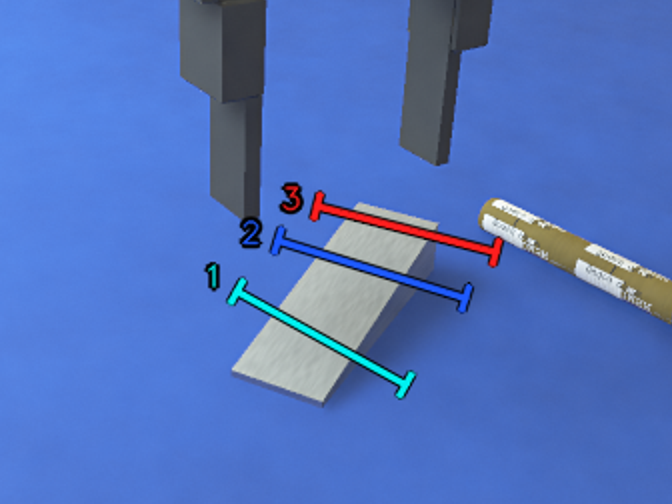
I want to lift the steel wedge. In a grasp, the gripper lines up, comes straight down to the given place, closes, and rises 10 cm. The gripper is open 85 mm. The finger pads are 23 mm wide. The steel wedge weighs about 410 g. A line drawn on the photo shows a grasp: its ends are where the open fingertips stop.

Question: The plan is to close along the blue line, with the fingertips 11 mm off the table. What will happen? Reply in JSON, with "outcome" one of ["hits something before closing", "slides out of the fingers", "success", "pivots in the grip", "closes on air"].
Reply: {"outcome": "success"}
